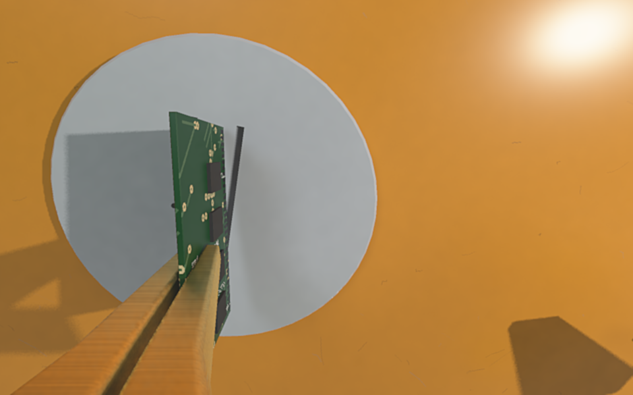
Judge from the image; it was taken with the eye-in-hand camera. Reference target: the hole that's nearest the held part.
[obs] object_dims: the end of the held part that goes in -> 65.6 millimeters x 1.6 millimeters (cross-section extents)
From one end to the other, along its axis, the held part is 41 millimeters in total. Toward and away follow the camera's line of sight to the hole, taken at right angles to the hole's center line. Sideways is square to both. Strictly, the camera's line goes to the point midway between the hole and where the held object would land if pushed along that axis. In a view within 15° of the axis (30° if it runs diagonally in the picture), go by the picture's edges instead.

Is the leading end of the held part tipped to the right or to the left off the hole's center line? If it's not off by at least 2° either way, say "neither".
Right

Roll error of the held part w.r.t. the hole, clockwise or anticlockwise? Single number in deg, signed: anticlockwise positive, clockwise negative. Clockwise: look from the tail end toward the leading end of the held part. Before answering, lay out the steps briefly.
Across its leading end, its midline runs from (221, 130) to (228, 307)
Matched to the hole, that would run from (239, 132) to (211, 306)
So it's rolled about 11° anticlockwise
=> 11

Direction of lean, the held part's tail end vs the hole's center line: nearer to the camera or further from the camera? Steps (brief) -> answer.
Leading end at (224, 222)
30 mm back along its center line: (197, 247)
If it were straight, that would be at (197, 268)
The difference has a component of 16.6 px nearer to the camera
At about 3.39 px/mm, that's 16.6 / 3.39 = 4.9 mm
Its tail end leans asin(4.9 / 30) = 9° that way, so its leading end points further from the camera
=> Nearer

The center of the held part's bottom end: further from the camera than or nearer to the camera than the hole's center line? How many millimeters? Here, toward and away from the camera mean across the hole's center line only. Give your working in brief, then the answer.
Leading end at (224, 222), hole at (229, 214)
Gap along the axis ≈ 7.9 mm
Pushed straight in, it lands at (229, 214)
Its miss has a component of 1.3 px nearer to the camera
Scale that way ≈ 2.45 px/mm
Offset = 1.3 / 2.45 = 0.5 mm
=> Nearer, 0.5 mm

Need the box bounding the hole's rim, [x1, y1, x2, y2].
[216, 126, 244, 289]

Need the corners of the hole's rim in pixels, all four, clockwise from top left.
(236, 126), (244, 127), (222, 289), (216, 288)

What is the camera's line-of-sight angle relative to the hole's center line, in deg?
25°

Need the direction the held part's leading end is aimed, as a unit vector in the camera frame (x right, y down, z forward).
[-0.06, -0.14, 0.99]

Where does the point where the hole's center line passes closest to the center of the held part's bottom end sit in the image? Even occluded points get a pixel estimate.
(223, 223)
